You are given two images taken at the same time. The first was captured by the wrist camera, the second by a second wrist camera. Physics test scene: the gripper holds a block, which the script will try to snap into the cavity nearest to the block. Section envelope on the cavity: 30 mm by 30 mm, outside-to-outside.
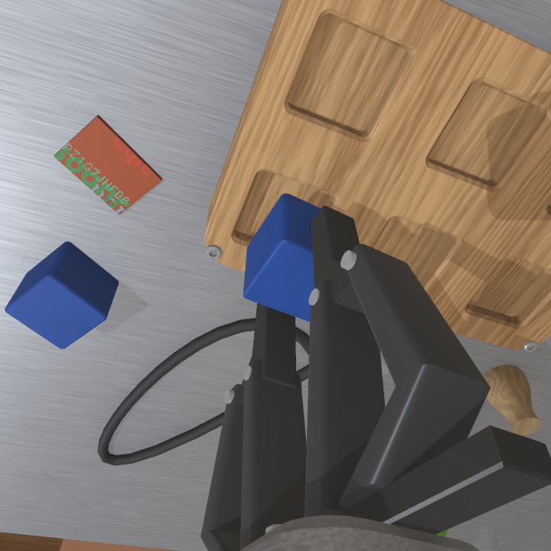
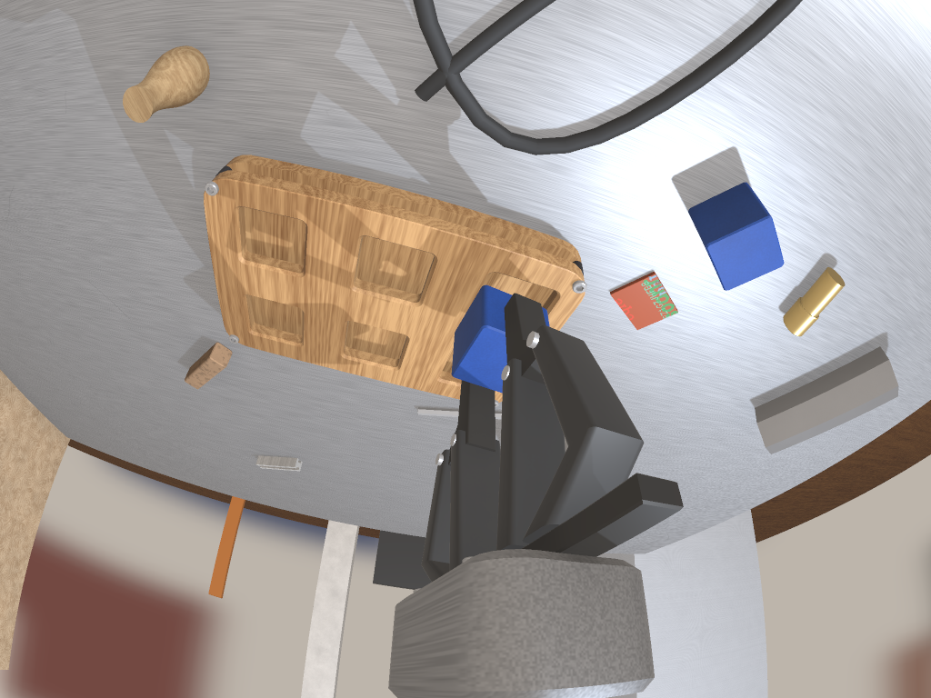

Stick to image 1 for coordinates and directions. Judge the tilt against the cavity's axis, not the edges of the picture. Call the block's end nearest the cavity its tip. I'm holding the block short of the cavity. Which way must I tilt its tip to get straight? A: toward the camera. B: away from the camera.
B
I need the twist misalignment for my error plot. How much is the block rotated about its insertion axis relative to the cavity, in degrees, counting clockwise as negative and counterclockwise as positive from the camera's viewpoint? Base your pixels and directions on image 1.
-6°
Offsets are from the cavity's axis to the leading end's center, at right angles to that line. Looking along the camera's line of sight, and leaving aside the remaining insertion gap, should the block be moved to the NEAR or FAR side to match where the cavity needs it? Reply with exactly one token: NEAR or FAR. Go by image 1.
NEAR
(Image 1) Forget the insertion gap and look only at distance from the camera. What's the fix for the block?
Move it toward the camera.
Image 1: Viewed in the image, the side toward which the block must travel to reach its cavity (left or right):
Left
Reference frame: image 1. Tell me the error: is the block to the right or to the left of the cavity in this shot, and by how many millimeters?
To the right, 4.7 millimeters
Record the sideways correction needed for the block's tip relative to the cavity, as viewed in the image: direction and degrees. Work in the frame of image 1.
Left, 4°
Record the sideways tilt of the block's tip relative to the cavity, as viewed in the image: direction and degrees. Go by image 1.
Right, 4°
